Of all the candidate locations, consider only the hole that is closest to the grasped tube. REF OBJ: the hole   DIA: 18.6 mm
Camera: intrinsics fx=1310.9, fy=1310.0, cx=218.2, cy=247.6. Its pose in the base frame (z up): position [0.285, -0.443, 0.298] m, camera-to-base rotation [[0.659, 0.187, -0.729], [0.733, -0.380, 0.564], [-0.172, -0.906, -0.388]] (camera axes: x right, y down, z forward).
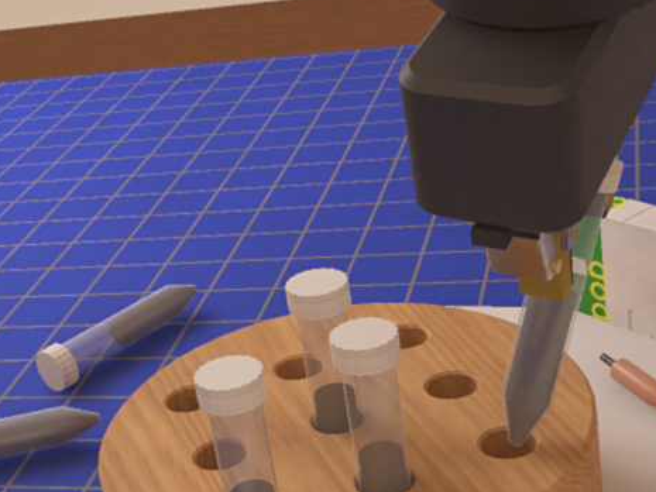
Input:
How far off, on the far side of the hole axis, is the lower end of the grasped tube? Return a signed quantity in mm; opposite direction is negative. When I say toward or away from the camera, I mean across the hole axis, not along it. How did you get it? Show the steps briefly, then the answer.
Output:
Tip at (515, 443), hole at (507, 441)
Gap along the axis ≈ 0.9 mm
Pushed straight in, it lands at (515, 446)
Its miss has a component of 4.7 px closer to the camera
Scale that way ≈ 1.64 px/mm
Offset = 4.7 / 1.64 = 2.9 mm
Answer: -2.9
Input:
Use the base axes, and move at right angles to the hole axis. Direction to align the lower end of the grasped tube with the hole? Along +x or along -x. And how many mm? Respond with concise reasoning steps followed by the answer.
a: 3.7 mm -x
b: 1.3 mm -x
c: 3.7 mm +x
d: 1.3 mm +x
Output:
Move right ≈ -2.4 mm, along [0.77, 0.64, 0.00]
Move farther from the camera ≈ 2.9 mm, along [-0.64, 0.77, 0.00]
x: -2.4 × 0.77 + 2.9 × -0.64 = -3.7 mm
Answer: a
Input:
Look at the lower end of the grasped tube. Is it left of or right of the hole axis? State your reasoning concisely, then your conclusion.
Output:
Tip at (515, 443), hole at (507, 441)
Gap along the axis ≈ 0.9 mm
Pushed straight in, it lands at (515, 446)
Its miss has a component of 7.5 px right
Scale that way ≈ 3.06 px/mm
Offset = 7.5 / 3.06 = 2.5 mm
Answer: Right
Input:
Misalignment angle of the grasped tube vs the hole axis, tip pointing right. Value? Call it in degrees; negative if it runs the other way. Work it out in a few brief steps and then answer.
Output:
Tip at (515, 443)
30 mm back along its center line: (536, 360)
If it were straight, that would be at (507, 365)
The difference has a component of 29.7 px right
At about 3.15 px/mm, that's 29.7 / 3.15 = 9.4 mm
Its upper end leans asin(9.4 / 30) = 18° that way, so its tip points left
Answer: -18
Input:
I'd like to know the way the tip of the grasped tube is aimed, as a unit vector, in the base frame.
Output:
[-0.12, -0.34, -0.93]
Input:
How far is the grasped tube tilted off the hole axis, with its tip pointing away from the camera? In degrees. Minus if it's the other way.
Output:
-11
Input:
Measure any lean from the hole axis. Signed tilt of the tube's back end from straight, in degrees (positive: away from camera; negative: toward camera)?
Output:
+11°
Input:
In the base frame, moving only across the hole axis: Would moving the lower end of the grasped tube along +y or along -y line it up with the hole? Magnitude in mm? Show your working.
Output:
Move right ≈ -2.4 mm, along [0.77, 0.64, 0.00]
Move farther from the camera ≈ 2.9 mm, along [-0.64, 0.77, 0.00]
y: -2.4 × 0.64 + 2.9 × 0.77 = 0.7 mm
Answer: +y, 0.7 mm
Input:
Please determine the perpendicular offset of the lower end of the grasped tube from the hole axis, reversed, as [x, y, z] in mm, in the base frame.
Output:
[-3.7, 0.7, 0.0]
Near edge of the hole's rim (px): (509, 457)
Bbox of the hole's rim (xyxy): [479, 427, 536, 457]
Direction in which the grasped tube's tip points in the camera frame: [-0.17, 0.95, 0.26]
